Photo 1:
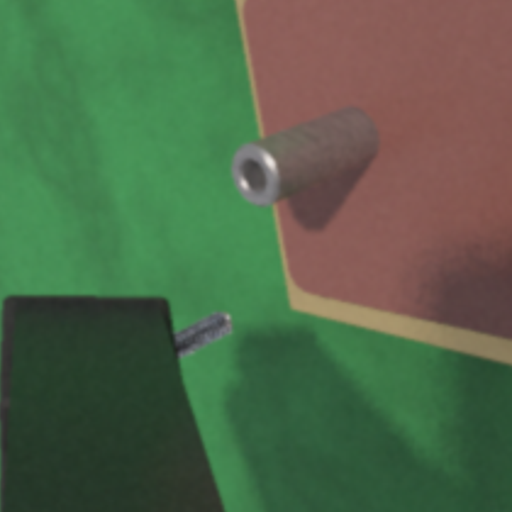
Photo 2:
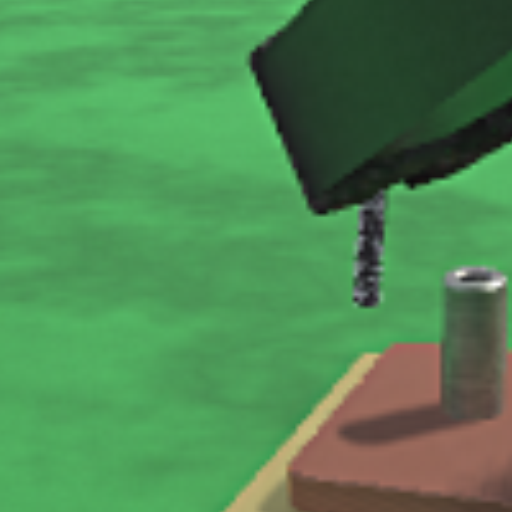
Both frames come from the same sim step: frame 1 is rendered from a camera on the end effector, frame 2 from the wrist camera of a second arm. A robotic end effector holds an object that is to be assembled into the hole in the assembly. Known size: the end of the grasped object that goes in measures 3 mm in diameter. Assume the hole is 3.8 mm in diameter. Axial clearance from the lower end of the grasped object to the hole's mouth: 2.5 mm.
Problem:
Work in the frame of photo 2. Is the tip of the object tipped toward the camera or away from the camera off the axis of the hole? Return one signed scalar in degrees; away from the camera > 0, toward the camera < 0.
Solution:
0.2

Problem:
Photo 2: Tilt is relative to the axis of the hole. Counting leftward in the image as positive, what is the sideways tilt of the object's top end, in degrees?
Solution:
-4.5°

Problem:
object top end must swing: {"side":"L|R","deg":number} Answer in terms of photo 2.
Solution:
{"side":"L","deg":4.5}

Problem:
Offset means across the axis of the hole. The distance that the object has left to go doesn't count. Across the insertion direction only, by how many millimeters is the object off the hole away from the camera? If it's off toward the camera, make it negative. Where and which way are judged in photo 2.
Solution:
-15 mm

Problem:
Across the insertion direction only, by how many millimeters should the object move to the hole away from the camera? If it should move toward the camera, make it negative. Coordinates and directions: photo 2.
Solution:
+15 mm
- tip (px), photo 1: (224, 321)
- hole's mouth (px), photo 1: (252, 176)
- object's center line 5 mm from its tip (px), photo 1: (194, 337)
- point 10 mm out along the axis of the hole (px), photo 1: (182, 204)
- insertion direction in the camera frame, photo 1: [0.85, -0.32, 0.41]
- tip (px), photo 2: (365, 303)
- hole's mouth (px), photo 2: (474, 276)
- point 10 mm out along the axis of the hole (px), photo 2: (474, 190)
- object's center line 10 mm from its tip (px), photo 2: (372, 211)
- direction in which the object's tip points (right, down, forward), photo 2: [-0.04, 0.97, 0.25]
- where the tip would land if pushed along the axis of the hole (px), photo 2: (366, 325)
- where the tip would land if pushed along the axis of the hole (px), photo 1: (239, 314)

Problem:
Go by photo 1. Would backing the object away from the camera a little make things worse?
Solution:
Yes

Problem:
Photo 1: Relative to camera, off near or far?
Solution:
Far
